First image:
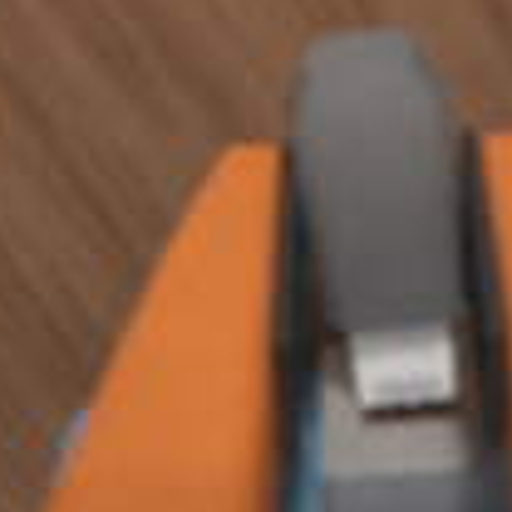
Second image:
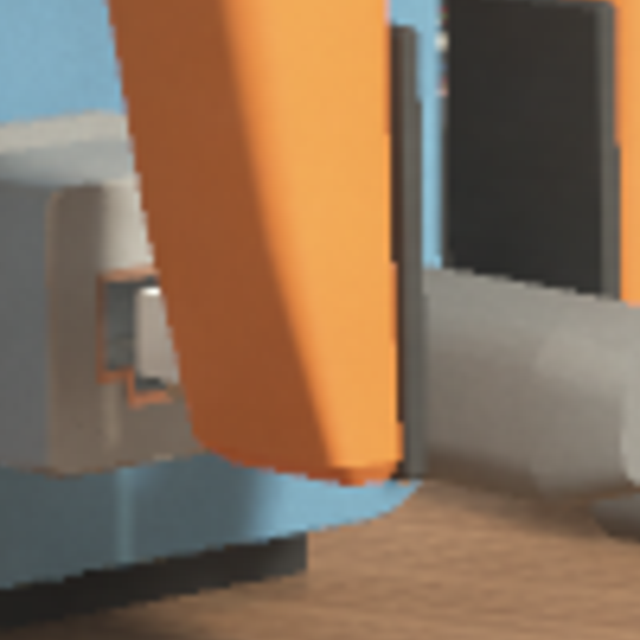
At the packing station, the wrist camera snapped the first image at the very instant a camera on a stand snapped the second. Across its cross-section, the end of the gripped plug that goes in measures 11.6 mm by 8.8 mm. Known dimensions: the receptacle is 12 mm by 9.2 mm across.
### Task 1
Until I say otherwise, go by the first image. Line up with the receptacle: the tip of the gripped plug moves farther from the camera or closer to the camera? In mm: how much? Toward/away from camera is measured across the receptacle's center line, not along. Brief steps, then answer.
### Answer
The first image: leading end at (408, 384), receptacle at (414, 397)
The second image: leading end at (185, 323), receptacle at (159, 318)
Let g be the gap along the axis, d the offset away from the first image's camera, and s the offset to the right in the first image
s ≈ -0.7 mm
In the first image it looks 1.7 mm out along the axis: 0.71 g + 0.71 d = 1.7
In the second image it looks 0.0 mm across the axis (down is positive): 0.96 d + 0.27 s = 0.0
Solving: g = 2.2 mm, d = 0.2 mm
Answer: 0.2 mm closer
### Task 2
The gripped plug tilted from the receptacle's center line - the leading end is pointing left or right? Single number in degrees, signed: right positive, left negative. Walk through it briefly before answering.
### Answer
Leading end at (408, 384)
30 mm back along its center line: (378, 190)
If it were straight, that would be at (390, 192)
The difference has a component of 11.5 px left
At about 8.82 px/mm, that's 11.5 / 8.82 = 1.3 mm
Its tail end leans asin(1.3 / 30) = 2° that way, so its leading end points right
Answer: +2
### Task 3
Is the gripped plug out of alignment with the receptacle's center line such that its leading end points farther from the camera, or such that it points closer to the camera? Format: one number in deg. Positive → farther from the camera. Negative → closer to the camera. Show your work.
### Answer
Leading end at (408, 384)
30 mm back along its center line: (378, 190)
If it were straight, that would be at (390, 192)
The difference has a component of 2.9 px farther from the camera
At about 5.18 px/mm, that's 2.9 / 5.18 = 0.6 mm
Its tail end leans asin(0.6 / 30) = 1° that way, so its leading end points closer to the camera
Answer: -1
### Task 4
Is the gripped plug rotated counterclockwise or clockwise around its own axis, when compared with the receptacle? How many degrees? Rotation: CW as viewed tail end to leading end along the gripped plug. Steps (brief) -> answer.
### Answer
Across its leading end, its midline runs from (362, 389) to (454, 379)
Matched to the receptacle, that would run from (362, 389) to (454, 379)
So it's rolled about 0°
Answer: 0°
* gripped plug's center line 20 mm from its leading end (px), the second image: (379, 361)
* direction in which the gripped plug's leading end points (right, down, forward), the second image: [-0.63, -0.05, 0.78]
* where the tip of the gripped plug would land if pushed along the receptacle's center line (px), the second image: (165, 319)
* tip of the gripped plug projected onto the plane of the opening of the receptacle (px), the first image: (409, 397)
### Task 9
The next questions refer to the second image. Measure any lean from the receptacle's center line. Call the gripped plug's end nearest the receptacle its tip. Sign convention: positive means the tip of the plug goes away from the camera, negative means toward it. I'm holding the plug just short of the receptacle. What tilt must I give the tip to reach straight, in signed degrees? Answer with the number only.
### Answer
3
